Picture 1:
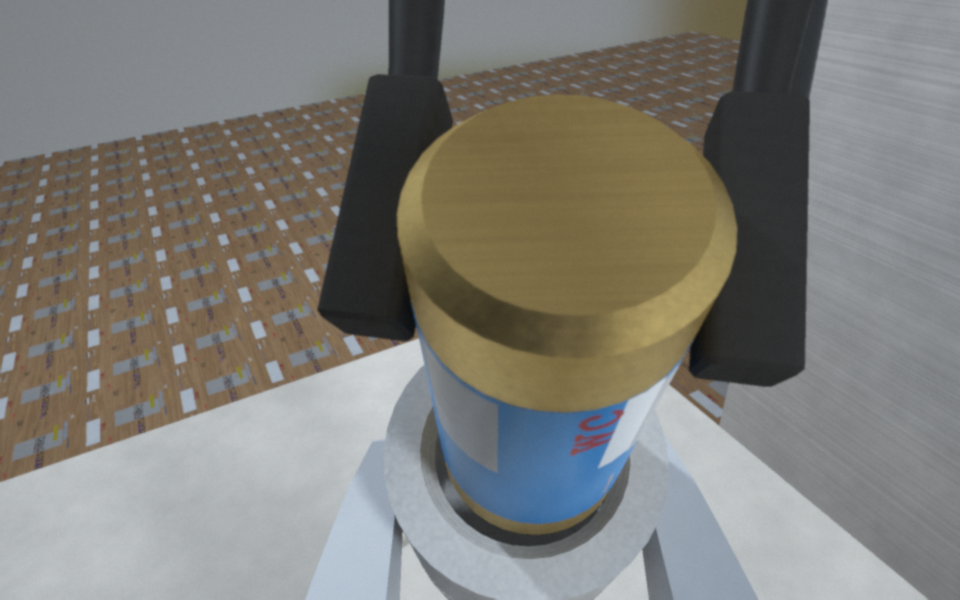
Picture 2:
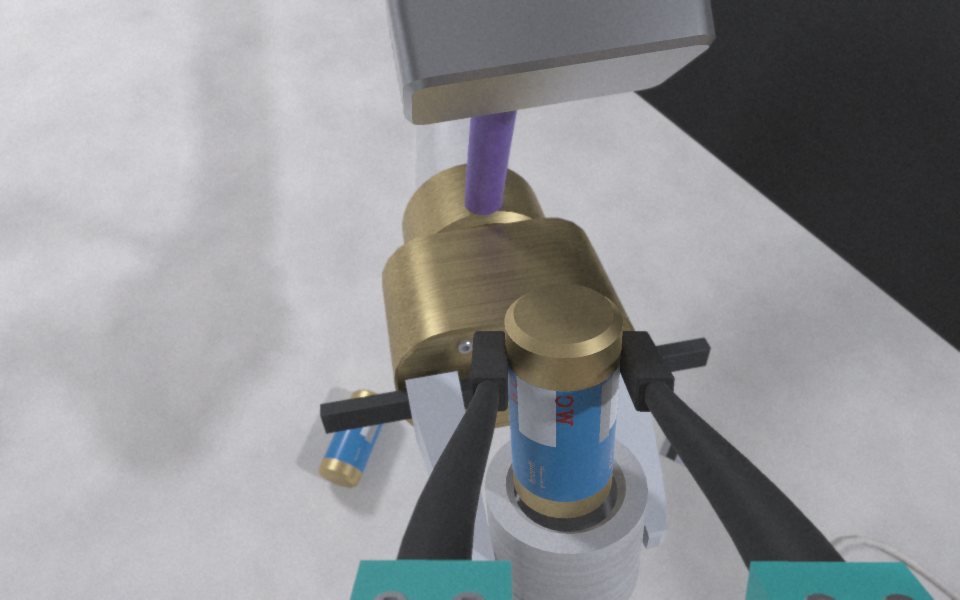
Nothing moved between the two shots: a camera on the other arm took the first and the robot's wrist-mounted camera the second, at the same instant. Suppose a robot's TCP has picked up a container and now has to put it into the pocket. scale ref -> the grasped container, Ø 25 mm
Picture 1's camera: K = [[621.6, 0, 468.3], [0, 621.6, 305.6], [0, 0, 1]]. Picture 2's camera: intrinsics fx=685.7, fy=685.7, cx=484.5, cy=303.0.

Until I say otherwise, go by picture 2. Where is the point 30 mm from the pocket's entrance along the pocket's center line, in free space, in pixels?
(566, 397)
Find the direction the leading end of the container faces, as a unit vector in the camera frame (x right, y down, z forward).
[0.06, 0.81, 0.59]
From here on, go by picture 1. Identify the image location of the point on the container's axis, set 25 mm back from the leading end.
(540, 373)
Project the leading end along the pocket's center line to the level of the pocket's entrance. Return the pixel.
(529, 449)
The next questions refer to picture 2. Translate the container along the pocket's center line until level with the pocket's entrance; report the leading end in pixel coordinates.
(562, 482)
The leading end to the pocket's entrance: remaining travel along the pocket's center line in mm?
0.2 mm
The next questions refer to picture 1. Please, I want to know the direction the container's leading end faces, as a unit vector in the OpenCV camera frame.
[0.03, 0.53, 0.85]
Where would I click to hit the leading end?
(529, 448)
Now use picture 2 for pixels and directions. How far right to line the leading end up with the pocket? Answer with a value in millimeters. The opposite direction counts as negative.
+0.8
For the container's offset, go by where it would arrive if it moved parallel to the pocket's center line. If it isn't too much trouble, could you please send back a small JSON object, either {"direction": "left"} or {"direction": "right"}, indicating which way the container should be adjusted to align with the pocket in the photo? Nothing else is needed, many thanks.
{"direction": "right"}
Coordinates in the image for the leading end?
(562, 482)
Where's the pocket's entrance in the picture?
(565, 482)
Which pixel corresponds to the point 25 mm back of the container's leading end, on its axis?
(562, 412)
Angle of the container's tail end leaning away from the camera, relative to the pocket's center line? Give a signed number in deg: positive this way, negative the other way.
0
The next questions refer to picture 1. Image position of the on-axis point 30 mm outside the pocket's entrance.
(536, 352)
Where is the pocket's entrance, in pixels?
(524, 448)
